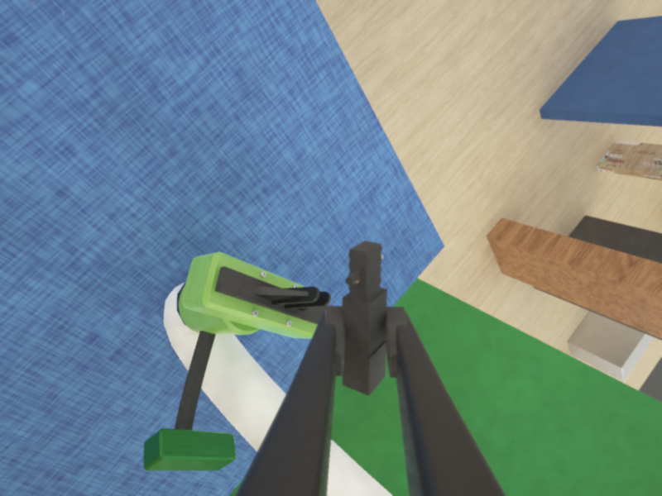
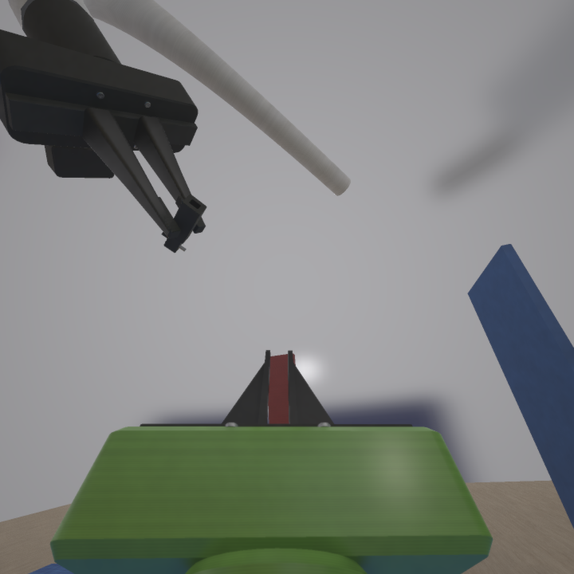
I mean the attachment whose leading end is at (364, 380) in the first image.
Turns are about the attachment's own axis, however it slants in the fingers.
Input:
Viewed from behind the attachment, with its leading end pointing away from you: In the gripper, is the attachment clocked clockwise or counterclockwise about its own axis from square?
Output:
clockwise
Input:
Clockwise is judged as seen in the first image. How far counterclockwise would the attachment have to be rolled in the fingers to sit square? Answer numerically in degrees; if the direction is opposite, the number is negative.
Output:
30
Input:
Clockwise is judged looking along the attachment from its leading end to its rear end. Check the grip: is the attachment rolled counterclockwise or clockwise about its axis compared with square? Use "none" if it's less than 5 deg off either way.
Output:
counterclockwise
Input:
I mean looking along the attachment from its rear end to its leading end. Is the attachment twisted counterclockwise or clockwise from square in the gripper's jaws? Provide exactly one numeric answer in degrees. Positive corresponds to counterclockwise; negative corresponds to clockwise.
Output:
-30
